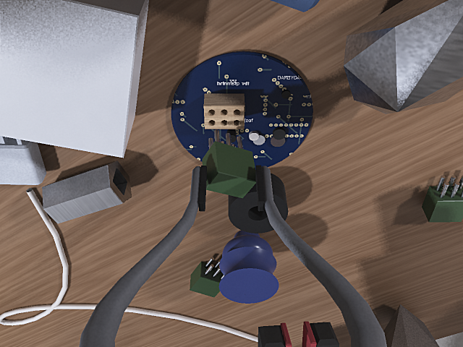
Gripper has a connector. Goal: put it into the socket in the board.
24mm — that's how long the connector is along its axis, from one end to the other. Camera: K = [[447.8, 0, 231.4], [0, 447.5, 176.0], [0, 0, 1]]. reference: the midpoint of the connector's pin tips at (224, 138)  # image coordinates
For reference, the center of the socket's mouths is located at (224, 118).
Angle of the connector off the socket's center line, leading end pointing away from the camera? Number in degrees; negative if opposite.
-10
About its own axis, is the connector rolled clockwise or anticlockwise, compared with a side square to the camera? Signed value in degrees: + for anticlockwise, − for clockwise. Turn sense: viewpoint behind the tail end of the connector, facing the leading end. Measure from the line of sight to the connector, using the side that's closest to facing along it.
-33
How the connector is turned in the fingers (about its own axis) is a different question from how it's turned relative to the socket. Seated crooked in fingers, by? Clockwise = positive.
+28°
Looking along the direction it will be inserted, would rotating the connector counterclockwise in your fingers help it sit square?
Yes
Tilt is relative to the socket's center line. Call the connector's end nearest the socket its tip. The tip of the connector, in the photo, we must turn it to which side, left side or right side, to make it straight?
right
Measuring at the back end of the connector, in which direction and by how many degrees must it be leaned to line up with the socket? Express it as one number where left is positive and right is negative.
+6°
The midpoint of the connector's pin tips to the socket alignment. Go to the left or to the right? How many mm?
Left, 0.3 mm
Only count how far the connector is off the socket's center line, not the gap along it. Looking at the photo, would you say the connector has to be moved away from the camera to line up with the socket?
No
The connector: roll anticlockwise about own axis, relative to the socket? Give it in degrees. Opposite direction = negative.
-27
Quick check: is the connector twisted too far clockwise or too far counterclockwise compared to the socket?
clockwise
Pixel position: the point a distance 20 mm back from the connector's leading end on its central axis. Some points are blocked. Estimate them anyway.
(230, 177)
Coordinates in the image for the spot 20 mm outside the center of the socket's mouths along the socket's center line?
(224, 148)
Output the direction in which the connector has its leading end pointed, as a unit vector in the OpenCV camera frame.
[-0.10, -0.78, 0.62]
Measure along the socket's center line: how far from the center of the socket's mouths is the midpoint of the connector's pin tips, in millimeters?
8.2 mm
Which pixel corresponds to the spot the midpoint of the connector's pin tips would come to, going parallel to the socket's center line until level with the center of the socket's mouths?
(225, 126)
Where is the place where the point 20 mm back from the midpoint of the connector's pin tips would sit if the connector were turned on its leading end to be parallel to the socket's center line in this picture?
(224, 171)
